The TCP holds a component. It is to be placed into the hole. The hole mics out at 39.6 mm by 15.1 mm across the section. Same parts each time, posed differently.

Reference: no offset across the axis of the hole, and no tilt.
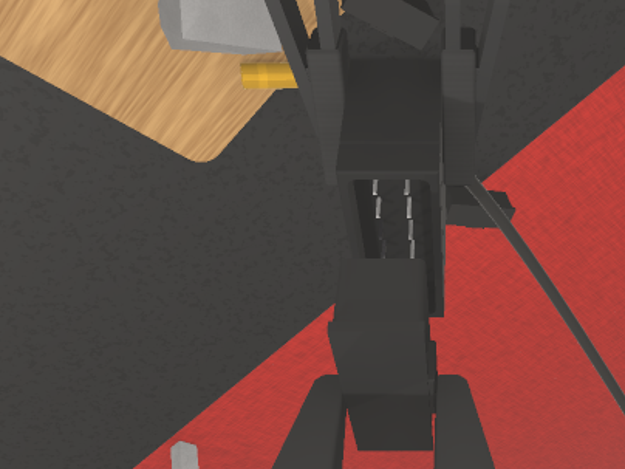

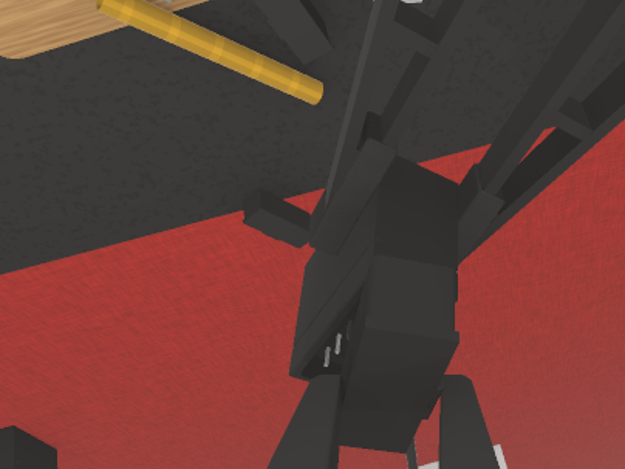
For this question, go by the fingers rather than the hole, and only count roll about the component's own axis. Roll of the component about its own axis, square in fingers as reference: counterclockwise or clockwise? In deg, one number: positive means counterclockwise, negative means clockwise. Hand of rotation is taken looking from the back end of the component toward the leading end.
-15.8
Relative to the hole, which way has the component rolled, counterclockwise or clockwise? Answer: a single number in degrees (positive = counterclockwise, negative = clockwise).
15.9
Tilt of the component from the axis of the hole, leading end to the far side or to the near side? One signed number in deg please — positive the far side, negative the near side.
0.0
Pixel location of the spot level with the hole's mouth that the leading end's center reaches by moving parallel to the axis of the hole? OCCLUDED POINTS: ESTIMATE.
[394, 299]

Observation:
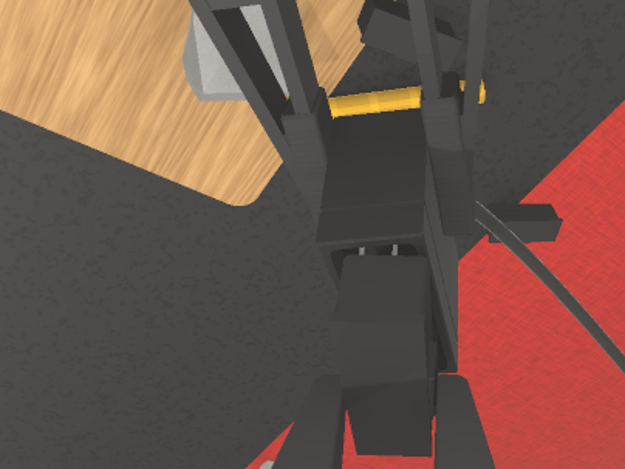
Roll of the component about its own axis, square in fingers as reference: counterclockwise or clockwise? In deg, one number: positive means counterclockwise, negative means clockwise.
-0.1
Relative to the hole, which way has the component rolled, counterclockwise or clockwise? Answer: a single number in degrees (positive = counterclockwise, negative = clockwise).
-7.4
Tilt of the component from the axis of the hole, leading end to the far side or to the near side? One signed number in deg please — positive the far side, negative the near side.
3.6
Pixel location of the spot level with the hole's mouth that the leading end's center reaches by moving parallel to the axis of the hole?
[395, 316]

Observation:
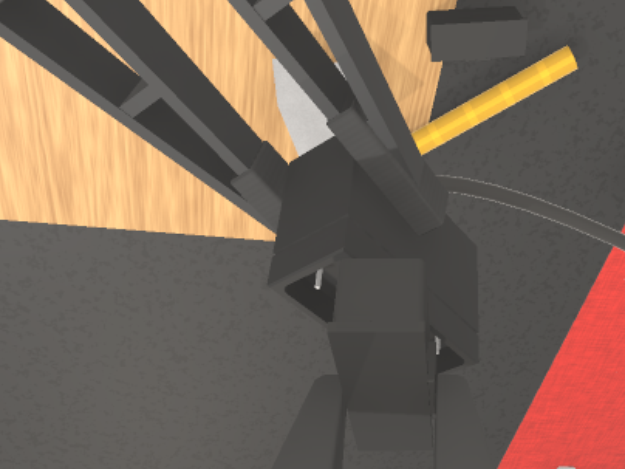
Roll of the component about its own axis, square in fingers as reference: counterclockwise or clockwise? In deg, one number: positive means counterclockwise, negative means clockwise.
0.0
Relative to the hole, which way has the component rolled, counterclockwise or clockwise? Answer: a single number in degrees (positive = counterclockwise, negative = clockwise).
-33.6
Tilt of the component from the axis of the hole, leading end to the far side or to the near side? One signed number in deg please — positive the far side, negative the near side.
0.0
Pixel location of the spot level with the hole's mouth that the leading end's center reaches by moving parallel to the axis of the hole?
[392, 313]

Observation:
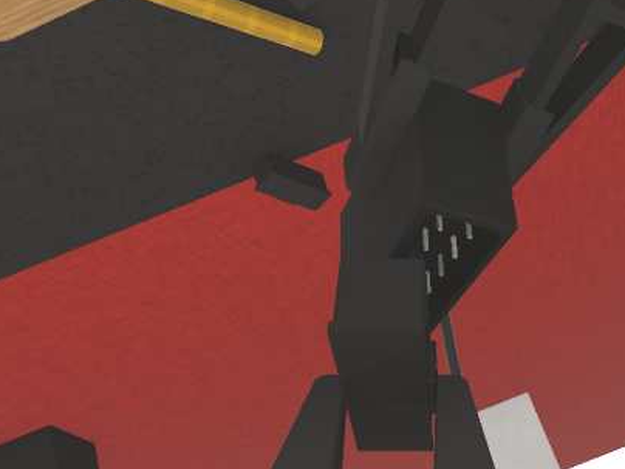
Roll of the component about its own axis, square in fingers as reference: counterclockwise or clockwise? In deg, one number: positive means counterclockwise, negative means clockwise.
0.0
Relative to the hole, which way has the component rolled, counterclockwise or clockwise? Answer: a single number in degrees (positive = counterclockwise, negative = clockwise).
27.0
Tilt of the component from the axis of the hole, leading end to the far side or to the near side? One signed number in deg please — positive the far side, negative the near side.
3.2
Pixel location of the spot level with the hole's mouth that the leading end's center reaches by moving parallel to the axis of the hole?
[390, 288]

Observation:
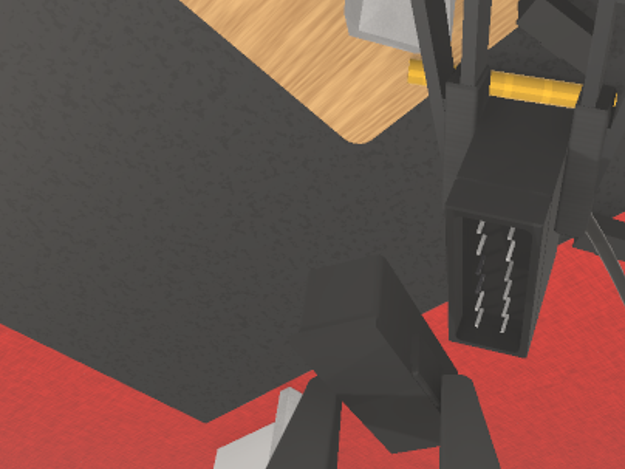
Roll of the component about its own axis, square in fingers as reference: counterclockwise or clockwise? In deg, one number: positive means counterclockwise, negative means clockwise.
18.9
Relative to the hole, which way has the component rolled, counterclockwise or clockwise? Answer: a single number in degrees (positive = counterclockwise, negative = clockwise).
18.9
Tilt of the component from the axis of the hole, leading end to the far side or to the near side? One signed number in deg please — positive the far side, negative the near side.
4.1
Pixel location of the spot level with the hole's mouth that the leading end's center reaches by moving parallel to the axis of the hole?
[418, 257]

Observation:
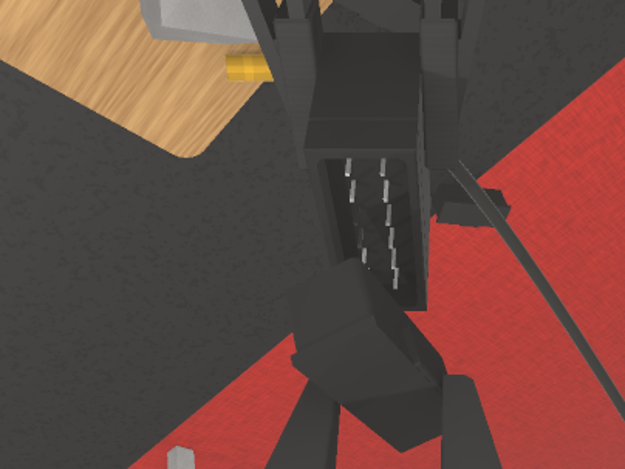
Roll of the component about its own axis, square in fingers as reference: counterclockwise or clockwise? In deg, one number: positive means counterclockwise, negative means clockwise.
21.3
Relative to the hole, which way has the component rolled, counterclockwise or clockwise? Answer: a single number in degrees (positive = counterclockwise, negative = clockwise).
21.3
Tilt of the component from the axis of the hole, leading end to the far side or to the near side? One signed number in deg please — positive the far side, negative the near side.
2.7
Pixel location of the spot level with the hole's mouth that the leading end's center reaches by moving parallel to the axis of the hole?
[375, 275]

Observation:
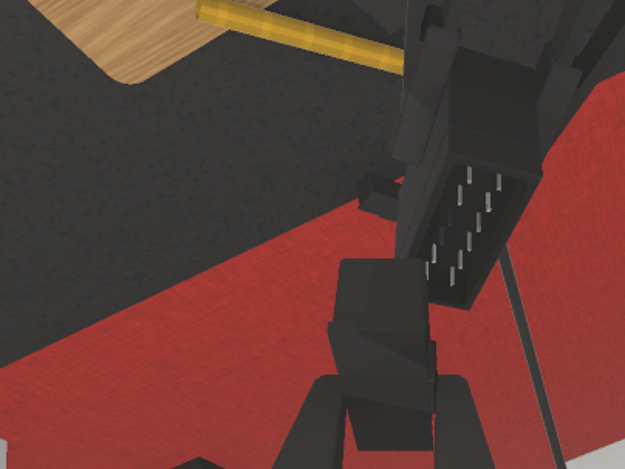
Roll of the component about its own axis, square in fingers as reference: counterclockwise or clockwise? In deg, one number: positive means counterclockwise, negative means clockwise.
0.0
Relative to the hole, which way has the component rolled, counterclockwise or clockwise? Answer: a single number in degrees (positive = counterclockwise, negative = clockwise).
18.2
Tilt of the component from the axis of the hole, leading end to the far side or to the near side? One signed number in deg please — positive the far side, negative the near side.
0.0
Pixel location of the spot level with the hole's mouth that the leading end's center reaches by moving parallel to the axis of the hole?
[397, 240]
